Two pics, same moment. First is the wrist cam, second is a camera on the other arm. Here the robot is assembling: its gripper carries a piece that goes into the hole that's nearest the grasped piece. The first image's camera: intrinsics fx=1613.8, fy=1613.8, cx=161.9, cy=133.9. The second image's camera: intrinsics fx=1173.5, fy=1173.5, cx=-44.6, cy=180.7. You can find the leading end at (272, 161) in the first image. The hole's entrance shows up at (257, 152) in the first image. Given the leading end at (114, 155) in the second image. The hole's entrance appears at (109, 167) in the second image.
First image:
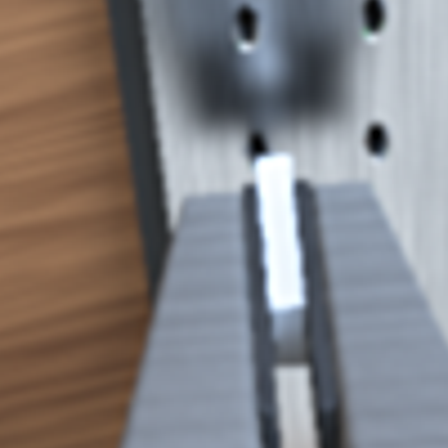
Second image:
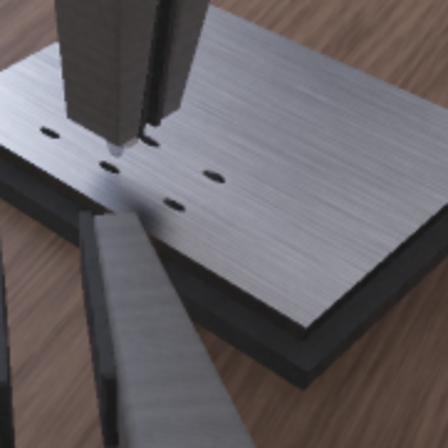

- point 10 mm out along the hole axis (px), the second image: (113, 130)
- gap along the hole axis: 2 mm
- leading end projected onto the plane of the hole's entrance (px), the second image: (113, 163)
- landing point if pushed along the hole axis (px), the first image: (271, 149)
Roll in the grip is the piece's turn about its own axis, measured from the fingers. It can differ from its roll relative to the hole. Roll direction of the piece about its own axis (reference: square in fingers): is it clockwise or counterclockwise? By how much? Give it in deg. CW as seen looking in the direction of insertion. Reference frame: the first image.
Can't tell exactly from this view: somewhere between 9° clockwise and 21° counterclockwise. A closer look or another angle would help.
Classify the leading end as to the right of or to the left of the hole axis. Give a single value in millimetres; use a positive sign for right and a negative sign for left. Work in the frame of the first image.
+2
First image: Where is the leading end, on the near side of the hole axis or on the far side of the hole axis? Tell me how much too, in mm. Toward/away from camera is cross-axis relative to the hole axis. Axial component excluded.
0 mm
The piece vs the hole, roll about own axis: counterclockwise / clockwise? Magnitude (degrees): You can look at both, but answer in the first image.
Can't tell exactly from this view: somewhere between 15° clockwise and 15° counterclockwise. I'd look again from closer, or from another side.
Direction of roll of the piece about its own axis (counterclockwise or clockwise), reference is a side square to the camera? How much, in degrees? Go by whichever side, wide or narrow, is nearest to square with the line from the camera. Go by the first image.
Can't tell exactly from this view: somewhere between 19° clockwise and 14° counterclockwise. A closer look or another angle would help.
